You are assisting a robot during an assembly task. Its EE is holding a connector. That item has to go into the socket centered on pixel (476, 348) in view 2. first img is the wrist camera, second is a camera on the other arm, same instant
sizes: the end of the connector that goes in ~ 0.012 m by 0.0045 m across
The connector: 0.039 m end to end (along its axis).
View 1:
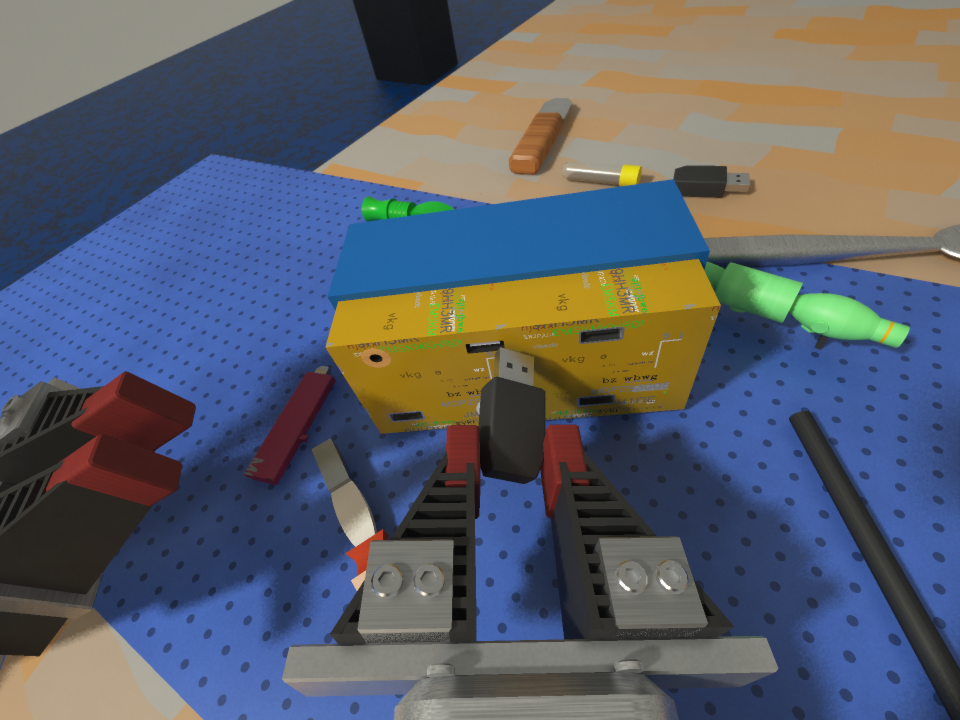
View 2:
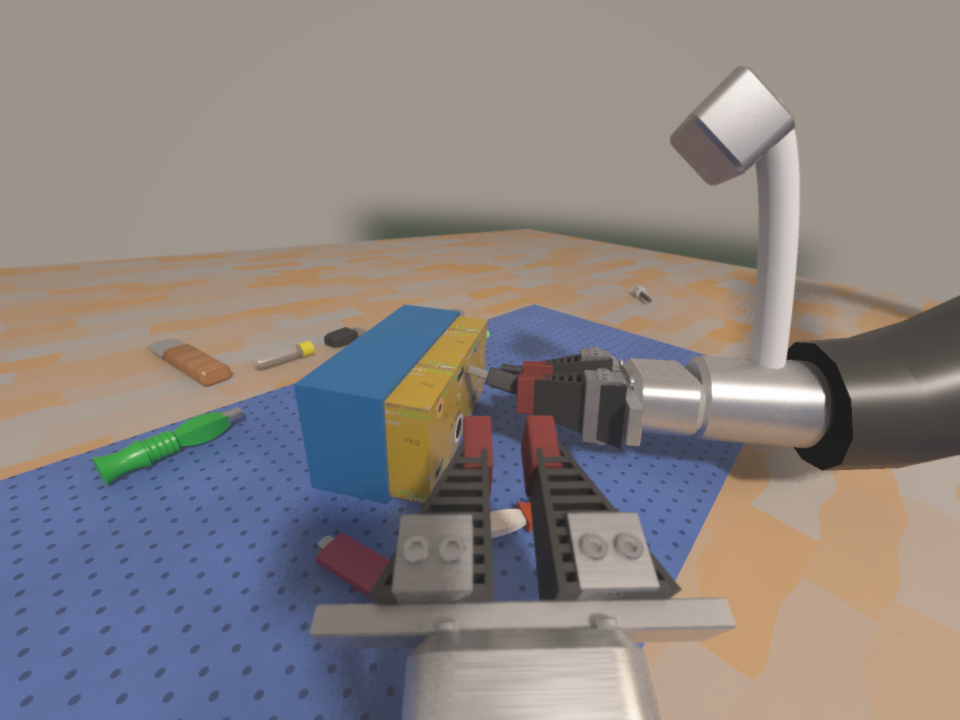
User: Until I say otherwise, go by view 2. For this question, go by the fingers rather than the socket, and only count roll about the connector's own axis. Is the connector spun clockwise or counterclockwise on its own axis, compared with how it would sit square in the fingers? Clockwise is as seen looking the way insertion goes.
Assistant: clockwise

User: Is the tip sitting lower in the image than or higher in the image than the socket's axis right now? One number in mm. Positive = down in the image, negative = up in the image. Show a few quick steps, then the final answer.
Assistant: Tip at x=470, y=369, socket at x=476, y=348
Gap along the axis ≈ 3.2 mm
Pushed straight in, it lands at x=464, y=368
Its miss has a component of 21.9 px down in the image
Scale that way ≈ 1.65 px/mm
Offset = 21.9 / 1.65 = 13.3 mm
Answer: 13.3

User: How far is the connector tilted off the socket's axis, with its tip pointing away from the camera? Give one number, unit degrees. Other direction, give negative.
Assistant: 1

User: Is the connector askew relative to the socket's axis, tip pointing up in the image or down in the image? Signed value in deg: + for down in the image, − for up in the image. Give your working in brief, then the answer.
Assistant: Tip at x=470, y=369
20 mm back along its center line: x=502, y=381
If it were straight, that would be at x=504, y=375
The difference has a component of 6.1 px down in the image
At about 1.77 px/mm, that's 6.1 / 1.77 = 3.4 mm
Its tail end leans asin(3.4 / 20) = 10° that way, so its tip points up in the image
Answer: -10

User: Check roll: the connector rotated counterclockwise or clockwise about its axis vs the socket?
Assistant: clockwise

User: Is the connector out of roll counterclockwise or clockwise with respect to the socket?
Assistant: clockwise

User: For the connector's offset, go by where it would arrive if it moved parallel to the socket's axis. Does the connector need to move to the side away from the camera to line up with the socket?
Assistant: Yes

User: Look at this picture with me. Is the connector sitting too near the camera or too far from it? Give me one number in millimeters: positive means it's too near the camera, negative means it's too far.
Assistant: +24.0 mm
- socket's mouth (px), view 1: x=601, y=335
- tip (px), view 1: x=514, y=354
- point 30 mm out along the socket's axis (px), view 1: x=619, y=417
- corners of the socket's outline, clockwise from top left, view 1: x=581, y=332, x=622, y=327, x=621, y=338, x=580, y=342
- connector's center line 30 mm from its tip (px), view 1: x=510, y=445
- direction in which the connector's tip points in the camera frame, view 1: [0.07, -0.87, 0.50]
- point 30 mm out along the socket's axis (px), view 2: x=522, y=355
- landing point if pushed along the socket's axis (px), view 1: x=514, y=347

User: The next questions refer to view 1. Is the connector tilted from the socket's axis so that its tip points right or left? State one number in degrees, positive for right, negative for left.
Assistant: 6
